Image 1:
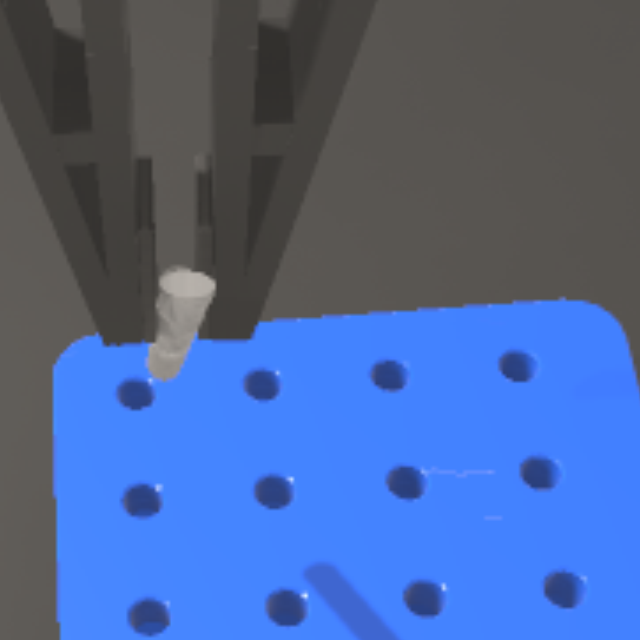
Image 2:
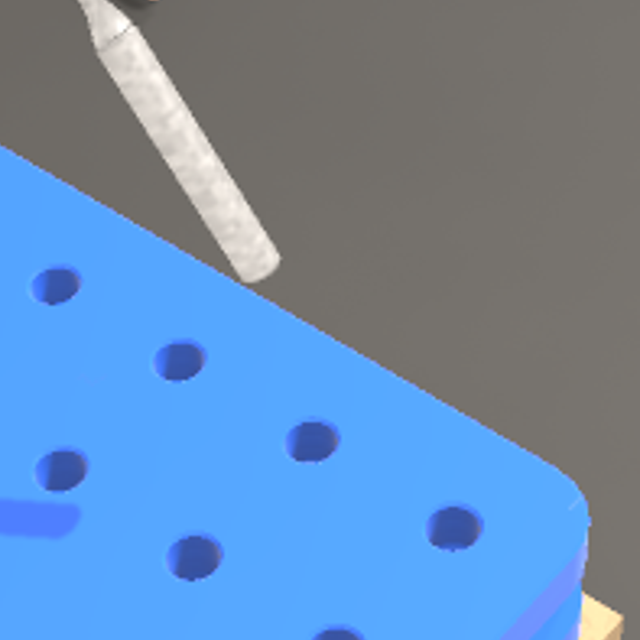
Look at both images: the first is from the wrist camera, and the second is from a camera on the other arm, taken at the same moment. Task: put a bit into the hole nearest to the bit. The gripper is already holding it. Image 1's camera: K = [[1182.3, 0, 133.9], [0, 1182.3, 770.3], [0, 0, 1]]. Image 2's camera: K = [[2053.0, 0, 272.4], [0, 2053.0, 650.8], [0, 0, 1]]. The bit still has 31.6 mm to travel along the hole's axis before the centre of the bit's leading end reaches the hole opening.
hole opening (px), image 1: [143, 500]
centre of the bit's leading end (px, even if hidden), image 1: [164, 363]
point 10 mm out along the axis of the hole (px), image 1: [140, 461]
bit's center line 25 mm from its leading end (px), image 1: [170, 340]
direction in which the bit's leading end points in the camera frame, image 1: [-0.01, -0.23, 0.97]
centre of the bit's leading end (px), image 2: [263, 271]
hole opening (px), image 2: [310, 440]
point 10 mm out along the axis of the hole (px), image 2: [304, 384]
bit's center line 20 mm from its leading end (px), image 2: [159, 108]
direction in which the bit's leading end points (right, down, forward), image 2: [0.51, 0.73, 0.46]
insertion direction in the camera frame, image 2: [0.08, 0.55, 0.83]
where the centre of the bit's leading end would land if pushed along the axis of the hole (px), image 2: [285, 461]
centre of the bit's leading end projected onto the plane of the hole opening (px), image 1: [169, 499]
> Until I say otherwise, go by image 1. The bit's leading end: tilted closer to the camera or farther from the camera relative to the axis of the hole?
farther
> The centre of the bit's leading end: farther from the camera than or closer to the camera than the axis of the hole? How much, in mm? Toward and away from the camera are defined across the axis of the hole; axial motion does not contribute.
0 mm
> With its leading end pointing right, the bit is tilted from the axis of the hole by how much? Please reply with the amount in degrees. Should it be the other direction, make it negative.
-1
